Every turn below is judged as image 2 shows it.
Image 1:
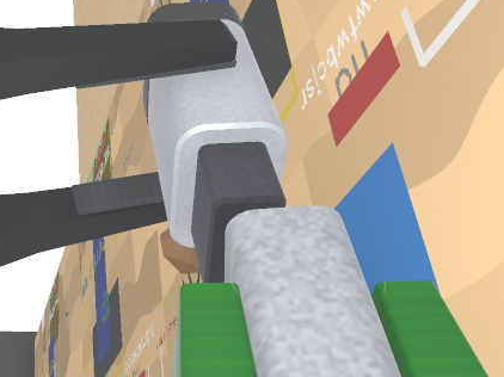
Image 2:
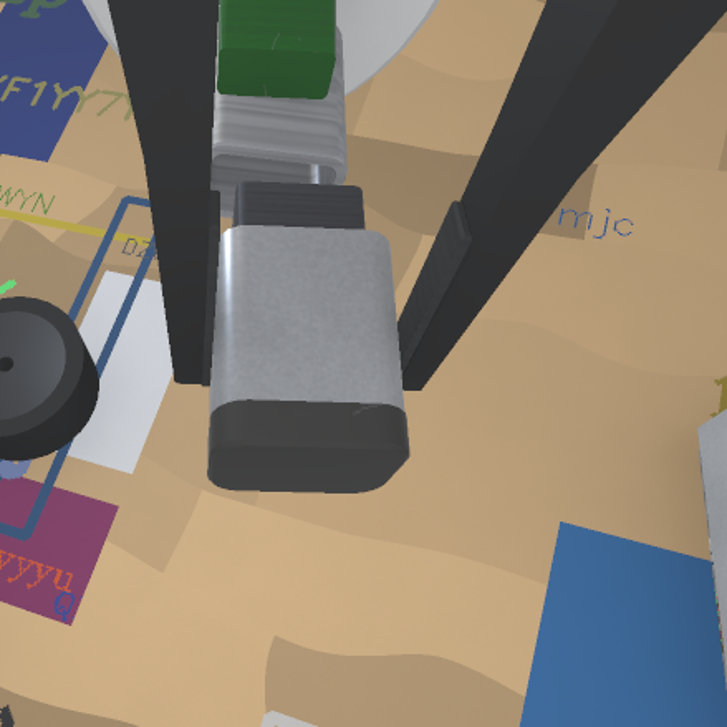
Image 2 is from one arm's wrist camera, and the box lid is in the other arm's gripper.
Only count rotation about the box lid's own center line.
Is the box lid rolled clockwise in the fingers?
Yes
